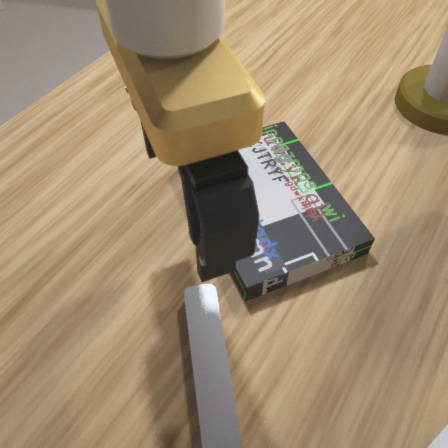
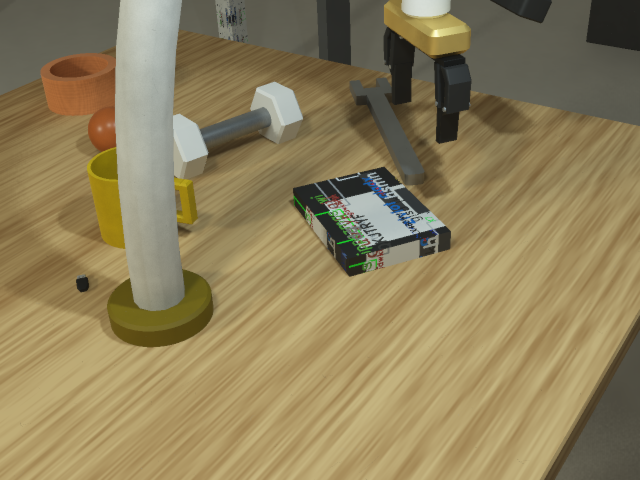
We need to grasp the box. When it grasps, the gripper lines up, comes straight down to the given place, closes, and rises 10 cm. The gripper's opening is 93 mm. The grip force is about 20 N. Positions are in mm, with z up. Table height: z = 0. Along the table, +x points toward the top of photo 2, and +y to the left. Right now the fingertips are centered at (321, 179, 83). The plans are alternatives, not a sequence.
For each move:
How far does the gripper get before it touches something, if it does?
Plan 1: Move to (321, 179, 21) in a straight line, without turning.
All the way
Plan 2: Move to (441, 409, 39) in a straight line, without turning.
About 160 mm
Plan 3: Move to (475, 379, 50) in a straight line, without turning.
About 163 mm
